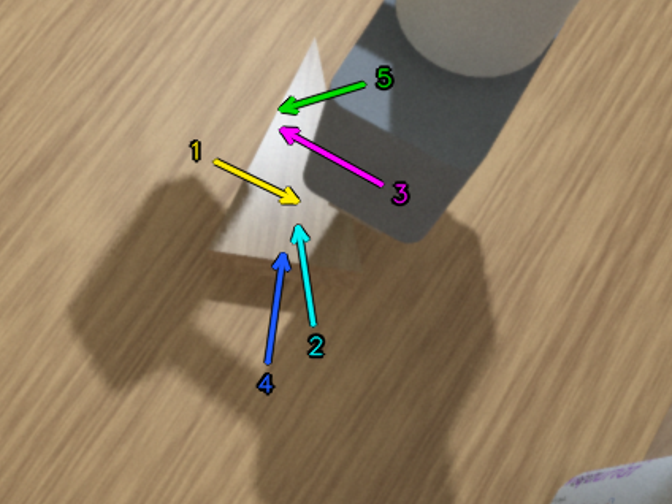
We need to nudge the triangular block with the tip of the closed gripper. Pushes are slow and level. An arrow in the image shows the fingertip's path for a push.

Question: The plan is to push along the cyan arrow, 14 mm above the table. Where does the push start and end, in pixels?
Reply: From (313, 324) to (298, 227)

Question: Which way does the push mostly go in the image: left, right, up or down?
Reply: up

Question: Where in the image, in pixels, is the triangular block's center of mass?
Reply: (292, 193)

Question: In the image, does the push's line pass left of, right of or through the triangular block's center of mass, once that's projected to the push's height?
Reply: Through it

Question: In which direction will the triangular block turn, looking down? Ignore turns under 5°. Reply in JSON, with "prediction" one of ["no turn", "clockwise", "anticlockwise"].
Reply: {"prediction": "no turn"}
